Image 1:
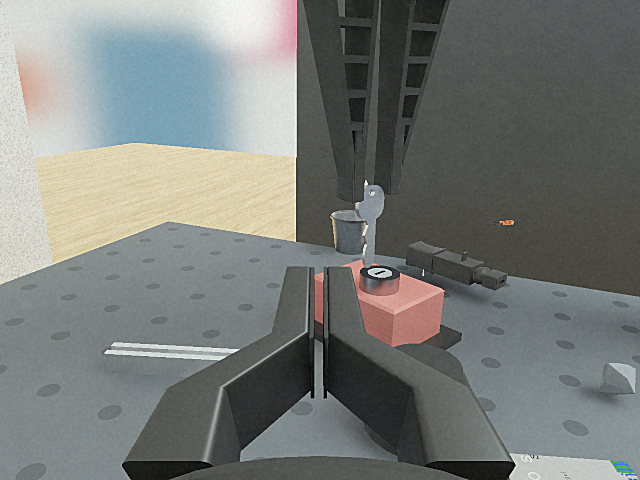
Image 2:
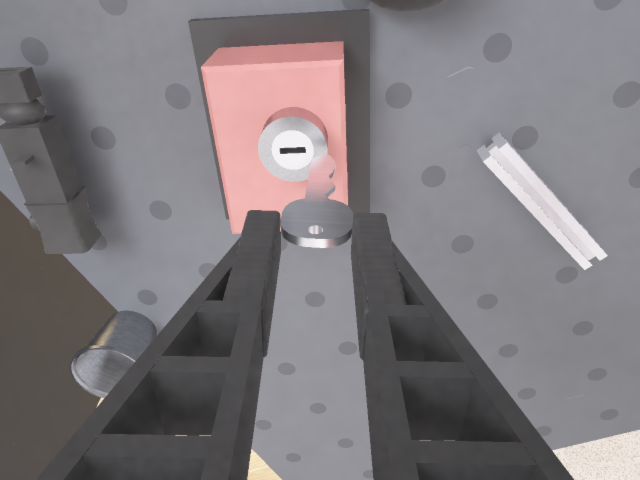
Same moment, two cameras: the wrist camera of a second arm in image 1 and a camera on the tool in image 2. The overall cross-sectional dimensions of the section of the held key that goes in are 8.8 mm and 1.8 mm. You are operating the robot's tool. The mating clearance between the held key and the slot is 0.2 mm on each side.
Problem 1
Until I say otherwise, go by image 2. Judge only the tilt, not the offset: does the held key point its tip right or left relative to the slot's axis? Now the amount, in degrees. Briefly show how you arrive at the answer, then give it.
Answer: Tip at [325, 157]
30 mm back along its center line: [319, 205]
If it were straight, that would be at [322, 200]
The difference has a component of 2.5 px left
At about 3.47 px/mm, that's 2.5 / 3.47 = 0.7 mm
Its tail end leans asin(0.7 / 30) = 1° that way, so its tip points right
So: Right, 1 degree

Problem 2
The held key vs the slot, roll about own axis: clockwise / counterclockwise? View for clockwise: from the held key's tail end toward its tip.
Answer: Clockwise

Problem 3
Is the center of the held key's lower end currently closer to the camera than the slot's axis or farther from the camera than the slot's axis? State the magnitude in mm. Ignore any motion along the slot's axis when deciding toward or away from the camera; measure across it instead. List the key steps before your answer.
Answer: Image 2: tip at [325, 157], slot at [292, 150]
Image 1: tip at [367, 267], slot at [379, 272]
Let g be the gap along the axis, d the offset away from image 2's camera, and s the offset to the right in image 2
s ≈ 11.5 mm
In image 2 it looks -0.1 mm out along the axis: 0.4 g + 0.91 d - 0.08 s = -0.1
In image 1 it looks 2.6 mm out along the axis: 0.93 g + 0.29 d - 0.24 s = 2.6
Solving: g = 6.4 mm, d = -1.9 mm
So: Closer, 1.9 mm

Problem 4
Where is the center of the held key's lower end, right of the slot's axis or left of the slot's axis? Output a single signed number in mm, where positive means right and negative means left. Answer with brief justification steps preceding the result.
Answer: Tip at [325, 157], slot at [292, 150]
Gap along the axis ≈ 6.4 mm
Pushed straight in, it lands at [325, 149]
Its miss has a component of 32.9 px right
Scale that way ≈ 2.86 px/mm
Offset = 32.9 / 2.86 = 11.5 mm
So: 11.5

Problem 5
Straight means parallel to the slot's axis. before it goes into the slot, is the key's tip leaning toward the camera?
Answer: yes

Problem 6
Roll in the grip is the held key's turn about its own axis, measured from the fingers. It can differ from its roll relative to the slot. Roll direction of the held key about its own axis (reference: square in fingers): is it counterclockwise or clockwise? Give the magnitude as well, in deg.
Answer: 0 degrees
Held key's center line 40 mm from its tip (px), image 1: [370, 199]
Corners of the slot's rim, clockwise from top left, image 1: [373, 274], [383, 270], [386, 271], [376, 275]
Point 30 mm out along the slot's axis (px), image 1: [383, 225]
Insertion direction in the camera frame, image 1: [-0.02, 0.94, 0.34]
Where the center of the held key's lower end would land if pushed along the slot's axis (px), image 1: [366, 277]
